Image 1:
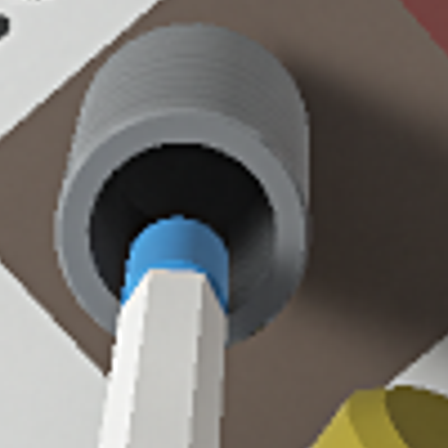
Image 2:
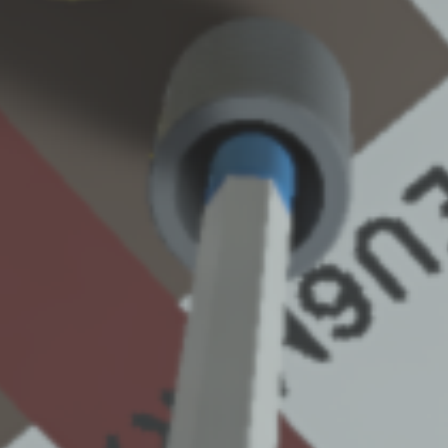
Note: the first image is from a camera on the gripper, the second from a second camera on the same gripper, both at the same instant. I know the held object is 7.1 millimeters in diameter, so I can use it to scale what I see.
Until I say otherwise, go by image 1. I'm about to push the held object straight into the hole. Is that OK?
Yes. It's lined up and straight, so slide it straight in.
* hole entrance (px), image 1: [182, 234]
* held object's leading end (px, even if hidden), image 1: [179, 263]
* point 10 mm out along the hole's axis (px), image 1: [178, 272]
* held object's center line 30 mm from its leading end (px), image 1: [165, 389]
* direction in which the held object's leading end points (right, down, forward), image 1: [0.00, -0.35, 0.94]
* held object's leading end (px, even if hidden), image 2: [251, 170]
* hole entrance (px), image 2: [249, 192]
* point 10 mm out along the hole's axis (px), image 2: [245, 225]
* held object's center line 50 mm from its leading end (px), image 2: [231, 360]
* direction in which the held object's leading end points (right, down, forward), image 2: [0.00, -0.35, 0.94]
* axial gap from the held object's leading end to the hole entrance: 0.2 mm
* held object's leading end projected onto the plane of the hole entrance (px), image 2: [252, 170]
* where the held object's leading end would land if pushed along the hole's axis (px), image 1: [179, 262]
